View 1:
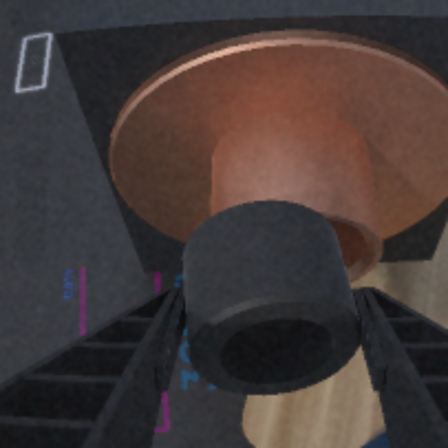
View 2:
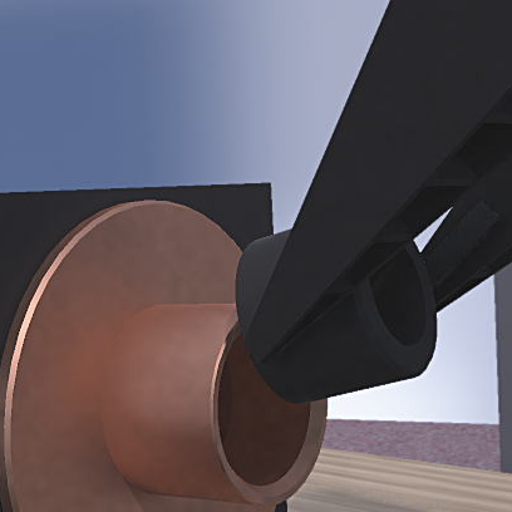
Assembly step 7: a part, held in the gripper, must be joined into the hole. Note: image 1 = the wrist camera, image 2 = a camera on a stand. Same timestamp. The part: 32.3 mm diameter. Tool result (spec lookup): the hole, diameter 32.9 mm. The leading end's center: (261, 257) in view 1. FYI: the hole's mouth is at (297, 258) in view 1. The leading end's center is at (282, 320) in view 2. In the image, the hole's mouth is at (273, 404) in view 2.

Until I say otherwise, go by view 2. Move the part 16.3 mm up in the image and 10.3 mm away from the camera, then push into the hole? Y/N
No. That move goes the wrong way. Tilt the part's back end 14° down in the image and 4° towards the camera, pivoting on its leading end. Shift the part 16.3 mm down in the image and 10.3 mm away from the camera. Then slide it straight in.
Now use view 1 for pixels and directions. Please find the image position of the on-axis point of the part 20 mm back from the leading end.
(274, 337)
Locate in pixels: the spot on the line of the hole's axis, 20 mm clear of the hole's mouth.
(301, 338)
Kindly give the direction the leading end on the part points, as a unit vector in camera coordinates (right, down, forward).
[-0.13, -0.74, 0.66]
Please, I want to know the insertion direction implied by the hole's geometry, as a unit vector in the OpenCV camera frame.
[-0.04, -0.88, 0.48]
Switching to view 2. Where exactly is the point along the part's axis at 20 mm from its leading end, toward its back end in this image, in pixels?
(378, 294)
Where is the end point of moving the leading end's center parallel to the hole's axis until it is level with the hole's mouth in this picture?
(244, 321)
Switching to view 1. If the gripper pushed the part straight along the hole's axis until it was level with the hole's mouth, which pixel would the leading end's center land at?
(260, 221)
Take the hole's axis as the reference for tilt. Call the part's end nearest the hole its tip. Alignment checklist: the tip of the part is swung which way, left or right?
left
